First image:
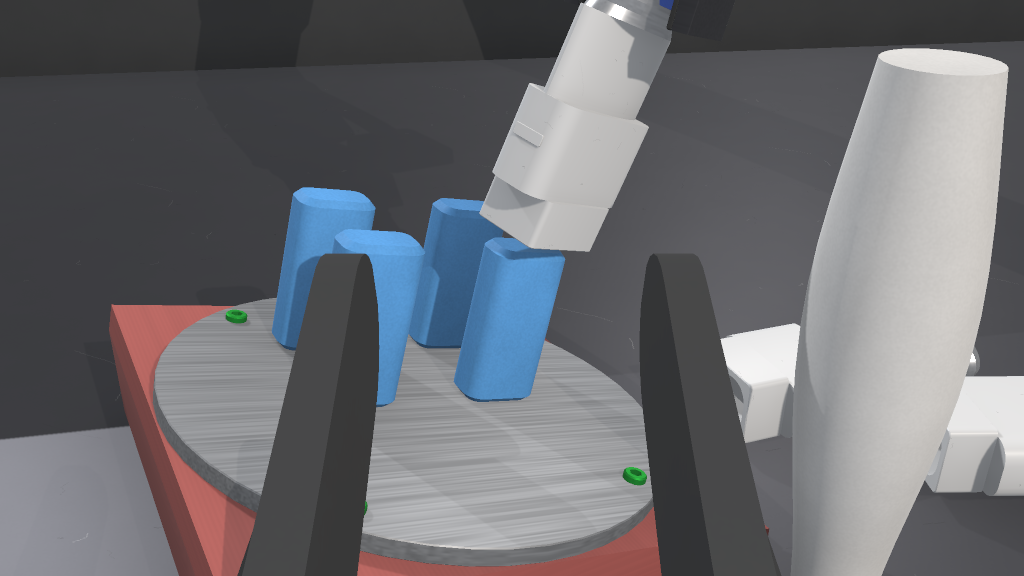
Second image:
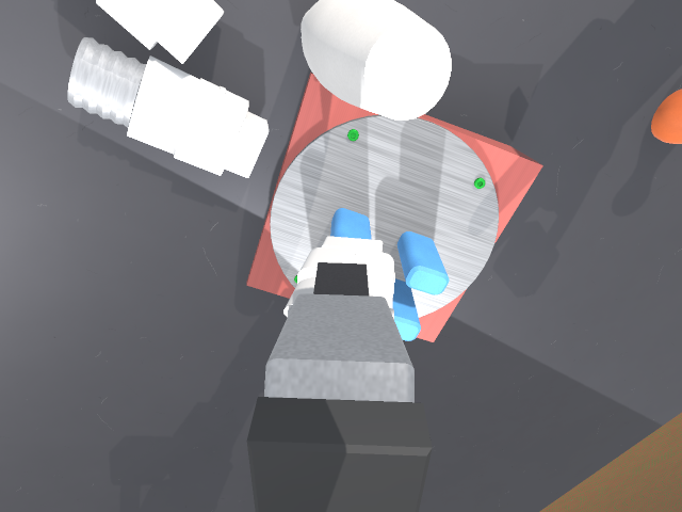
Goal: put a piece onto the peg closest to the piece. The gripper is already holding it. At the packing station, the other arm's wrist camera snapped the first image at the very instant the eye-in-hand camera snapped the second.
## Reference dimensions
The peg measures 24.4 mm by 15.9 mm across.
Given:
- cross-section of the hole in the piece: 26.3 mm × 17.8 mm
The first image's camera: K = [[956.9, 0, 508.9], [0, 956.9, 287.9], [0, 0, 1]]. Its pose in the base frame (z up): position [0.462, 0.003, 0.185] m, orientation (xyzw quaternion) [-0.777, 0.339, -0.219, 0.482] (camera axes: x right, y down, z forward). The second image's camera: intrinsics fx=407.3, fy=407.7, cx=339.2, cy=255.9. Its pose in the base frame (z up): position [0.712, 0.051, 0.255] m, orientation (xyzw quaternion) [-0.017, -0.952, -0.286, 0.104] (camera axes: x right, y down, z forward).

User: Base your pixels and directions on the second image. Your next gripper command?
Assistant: Tilt the piece's back end 6 degrees right and 8 degrees farther from the camera, pivoting on its leading end. Turn it 18 degrees clockwise, as seen from its back end. Move the piece 1 mm left and 3 mm farther from the camera. Then guide it straight on.
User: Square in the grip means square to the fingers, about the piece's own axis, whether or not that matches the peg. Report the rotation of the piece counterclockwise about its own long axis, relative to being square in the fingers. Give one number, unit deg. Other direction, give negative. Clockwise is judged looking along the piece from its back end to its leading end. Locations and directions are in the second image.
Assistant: 0
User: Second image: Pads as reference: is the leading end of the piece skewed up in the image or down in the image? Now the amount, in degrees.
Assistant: Down, 7 degrees
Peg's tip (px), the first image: [526, 245]
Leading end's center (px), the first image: [535, 233]
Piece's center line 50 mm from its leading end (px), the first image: [605, 75]
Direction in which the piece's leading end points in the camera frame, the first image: [-0.39, 0.87, 0.30]
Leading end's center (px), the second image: [353, 257]
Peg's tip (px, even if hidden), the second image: [351, 257]
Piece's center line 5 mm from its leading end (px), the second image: [352, 260]
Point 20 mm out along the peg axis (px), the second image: [351, 275]
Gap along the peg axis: 5 mm
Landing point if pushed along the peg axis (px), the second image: [353, 252]
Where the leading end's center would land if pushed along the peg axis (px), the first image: [531, 248]
